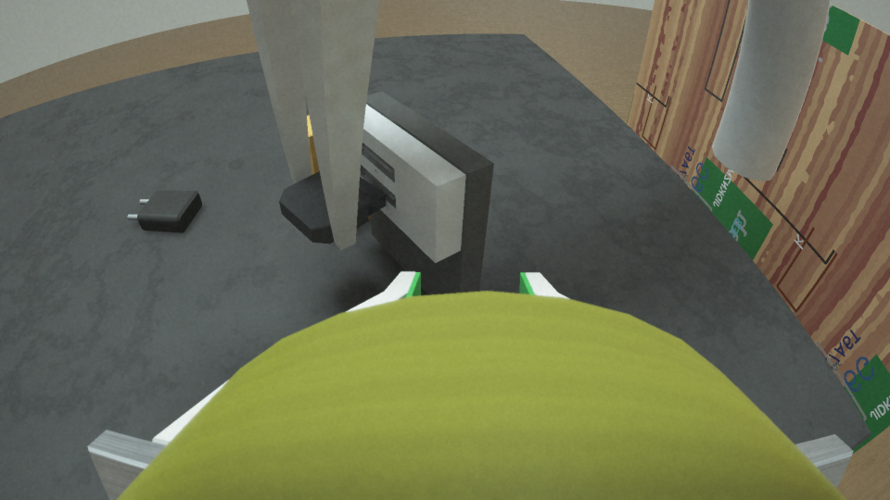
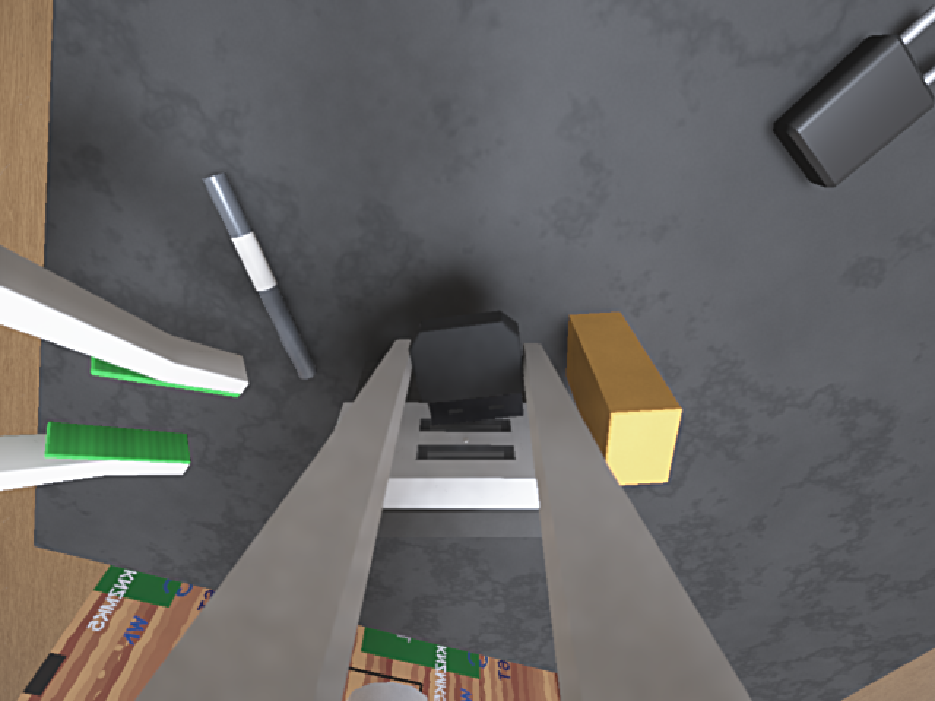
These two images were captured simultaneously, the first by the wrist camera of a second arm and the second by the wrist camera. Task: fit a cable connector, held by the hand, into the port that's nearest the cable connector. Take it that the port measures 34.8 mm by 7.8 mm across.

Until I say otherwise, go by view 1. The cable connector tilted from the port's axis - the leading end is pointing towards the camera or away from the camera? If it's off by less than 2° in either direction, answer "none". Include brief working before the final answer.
If it were straight, the cable connector would be seen about 69° from end-on
It's seen about 61° from end-on
Its tail end leans 69 - 61 = 8° towards the camera, so its leading end points away from the camera
Final answer: Away

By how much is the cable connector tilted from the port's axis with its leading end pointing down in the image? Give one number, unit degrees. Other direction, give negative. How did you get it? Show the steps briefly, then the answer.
Leading end at [363, 184]
30 mm back along its center line: [313, 211]
If it were straight, that would be at [308, 206]
The difference has a component of 6.5 px down in the image
At about 2.13 px/mm, that's 6.5 / 2.13 = 3.1 mm
Its tail end leans asin(3.1 / 30) = 6° that way, so its leading end points up in the image
Final answer: -6

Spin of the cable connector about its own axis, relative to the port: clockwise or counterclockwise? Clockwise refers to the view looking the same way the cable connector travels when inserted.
Clockwise

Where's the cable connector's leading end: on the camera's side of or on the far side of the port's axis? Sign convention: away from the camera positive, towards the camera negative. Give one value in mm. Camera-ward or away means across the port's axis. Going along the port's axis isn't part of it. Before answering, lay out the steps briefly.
View 1: leading end at [363, 184], port at [377, 185]
View 2: leading end at [478, 414], port at [465, 425]
Let g be the gap along the axis, d the offset away from view 1's camera, and s the offset downward in view 1
s ≈ -2.8 mm
In view 1 it looks 6.0 mm out along the axis: 0.92 g + 0.38 d = 6.0
In view 2 it looks 4.8 mm across the axis (right is positive): 0.78 d - 0.63 s = 4.8
Solving: g = 4.9 mm, d = 3.9 mm
Final answer: 3.9
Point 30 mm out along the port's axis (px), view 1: [322, 207]
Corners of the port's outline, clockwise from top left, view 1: [359, 163], [395, 195], [396, 209], [360, 175]
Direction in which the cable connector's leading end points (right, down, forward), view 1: [0.69, -0.48, 0.55]
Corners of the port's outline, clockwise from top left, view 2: [420, 418], [510, 418], [511, 432], [418, 431]
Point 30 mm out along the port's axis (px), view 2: [466, 358]
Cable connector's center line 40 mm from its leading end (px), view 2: [460, 322]
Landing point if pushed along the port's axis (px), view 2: [477, 425]
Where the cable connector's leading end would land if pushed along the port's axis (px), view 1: [372, 181]

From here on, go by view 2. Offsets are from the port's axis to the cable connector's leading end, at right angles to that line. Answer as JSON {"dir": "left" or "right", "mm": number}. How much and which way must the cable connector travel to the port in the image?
{"dir": "left", "mm": 4.8}

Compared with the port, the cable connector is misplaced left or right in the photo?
Right
